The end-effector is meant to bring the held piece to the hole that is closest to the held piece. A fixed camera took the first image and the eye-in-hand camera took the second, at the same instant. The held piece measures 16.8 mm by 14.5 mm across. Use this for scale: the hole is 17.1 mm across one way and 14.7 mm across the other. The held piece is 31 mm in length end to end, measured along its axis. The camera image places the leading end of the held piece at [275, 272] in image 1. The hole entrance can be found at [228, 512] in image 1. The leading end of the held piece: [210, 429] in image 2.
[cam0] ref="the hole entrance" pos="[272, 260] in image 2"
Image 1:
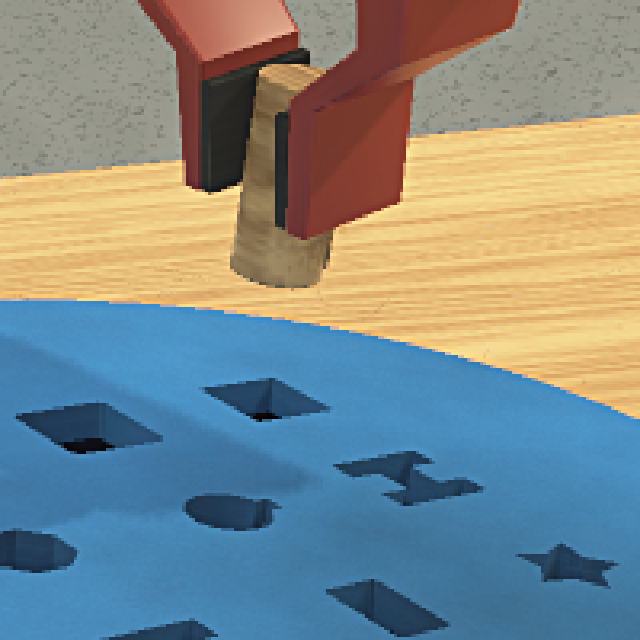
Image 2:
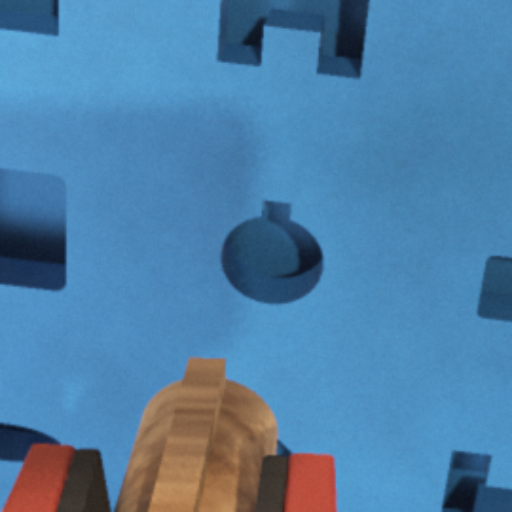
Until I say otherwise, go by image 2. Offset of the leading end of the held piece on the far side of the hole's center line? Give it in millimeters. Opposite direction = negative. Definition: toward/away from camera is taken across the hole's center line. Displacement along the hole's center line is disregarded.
-4.1
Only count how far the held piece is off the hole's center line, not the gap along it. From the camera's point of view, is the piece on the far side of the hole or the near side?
The near side
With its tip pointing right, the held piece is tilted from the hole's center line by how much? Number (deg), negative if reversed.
-2.6
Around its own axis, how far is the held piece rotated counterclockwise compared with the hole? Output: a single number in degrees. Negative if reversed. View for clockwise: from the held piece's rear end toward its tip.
4.3
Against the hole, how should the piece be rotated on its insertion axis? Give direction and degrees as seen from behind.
Clockwise 4.3°
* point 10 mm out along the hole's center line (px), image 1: [236, 454]
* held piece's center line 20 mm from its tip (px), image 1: [295, 148]
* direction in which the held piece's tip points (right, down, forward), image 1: [-0.15, 0.88, 0.45]
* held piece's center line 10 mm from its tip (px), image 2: [194, 501]
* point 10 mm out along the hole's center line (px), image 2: [261, 302]
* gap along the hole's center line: 39.5 mm
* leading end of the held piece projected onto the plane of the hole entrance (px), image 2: [265, 233]
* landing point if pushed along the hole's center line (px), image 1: [245, 505]
